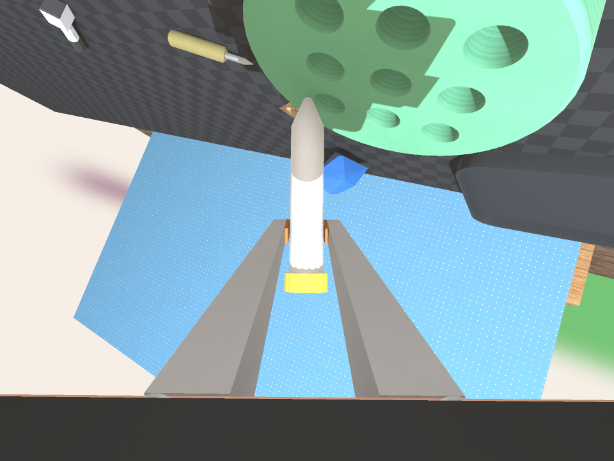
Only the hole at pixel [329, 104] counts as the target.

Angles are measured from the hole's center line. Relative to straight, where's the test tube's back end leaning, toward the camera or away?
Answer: It's leaning toward the camera.
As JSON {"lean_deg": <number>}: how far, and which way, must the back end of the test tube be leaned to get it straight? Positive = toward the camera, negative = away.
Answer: {"lean_deg": -3}
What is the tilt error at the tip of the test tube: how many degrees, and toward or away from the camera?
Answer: 3° away from the camera
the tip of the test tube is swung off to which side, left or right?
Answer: left
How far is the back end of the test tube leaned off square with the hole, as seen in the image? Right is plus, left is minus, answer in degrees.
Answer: 19°
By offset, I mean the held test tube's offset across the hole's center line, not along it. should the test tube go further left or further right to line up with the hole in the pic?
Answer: further right
